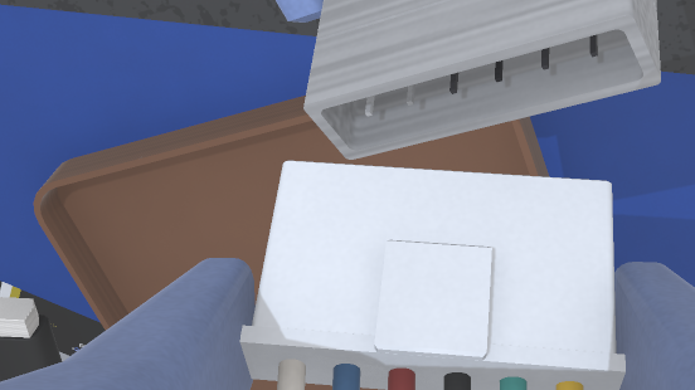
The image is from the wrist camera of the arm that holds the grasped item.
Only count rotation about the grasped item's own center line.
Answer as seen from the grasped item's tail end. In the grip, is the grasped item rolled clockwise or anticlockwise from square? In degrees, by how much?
0°

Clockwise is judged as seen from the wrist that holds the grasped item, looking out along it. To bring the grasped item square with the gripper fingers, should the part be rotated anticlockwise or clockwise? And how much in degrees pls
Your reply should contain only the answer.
0°
